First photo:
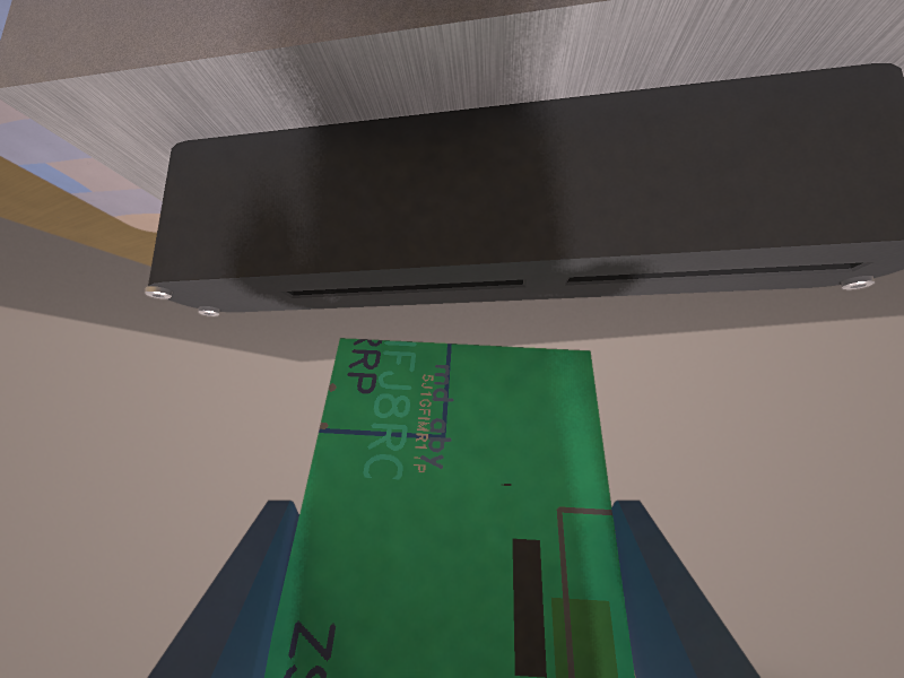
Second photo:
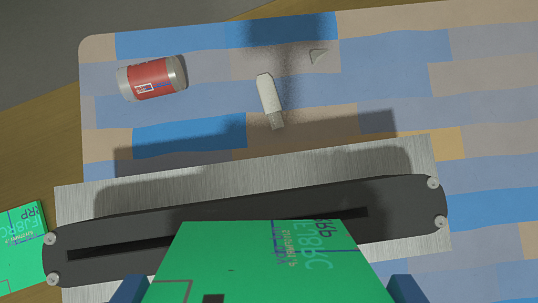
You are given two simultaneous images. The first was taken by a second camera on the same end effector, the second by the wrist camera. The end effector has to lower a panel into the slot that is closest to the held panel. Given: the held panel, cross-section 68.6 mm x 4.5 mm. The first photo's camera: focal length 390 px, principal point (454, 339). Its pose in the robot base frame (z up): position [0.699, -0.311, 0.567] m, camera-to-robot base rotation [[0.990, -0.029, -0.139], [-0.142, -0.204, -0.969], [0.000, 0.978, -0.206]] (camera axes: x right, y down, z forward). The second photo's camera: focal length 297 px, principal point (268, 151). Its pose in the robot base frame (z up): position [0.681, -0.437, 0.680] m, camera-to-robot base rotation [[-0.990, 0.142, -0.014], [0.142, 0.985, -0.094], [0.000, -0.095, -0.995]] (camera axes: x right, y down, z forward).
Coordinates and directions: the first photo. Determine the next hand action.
Tilt the panel's back end 4 deg to the right and 18 deg further from the camera, pivoting on its leading end. Roll it 8 deg anticlockwise, as seen from its back end. Move the panel 18.0 mm to the left. Then slide it straight in.
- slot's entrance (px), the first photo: (401, 289)
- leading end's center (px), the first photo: (464, 347)
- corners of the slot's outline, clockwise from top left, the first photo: (283, 292), (524, 280), (523, 286), (292, 297)
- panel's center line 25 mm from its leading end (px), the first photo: (460, 436)
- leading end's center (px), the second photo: (262, 224)
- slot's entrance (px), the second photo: (299, 221)
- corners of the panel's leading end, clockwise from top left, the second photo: (182, 221), (339, 218), (339, 228), (183, 231)
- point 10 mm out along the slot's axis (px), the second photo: (301, 224)
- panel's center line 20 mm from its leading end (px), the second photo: (264, 249)
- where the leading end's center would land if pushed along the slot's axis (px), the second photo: (263, 219)
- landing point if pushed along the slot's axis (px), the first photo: (463, 290)
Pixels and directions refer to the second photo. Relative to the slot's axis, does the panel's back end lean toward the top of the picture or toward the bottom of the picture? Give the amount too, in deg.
18 deg down
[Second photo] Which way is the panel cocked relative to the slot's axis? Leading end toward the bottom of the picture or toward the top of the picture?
up
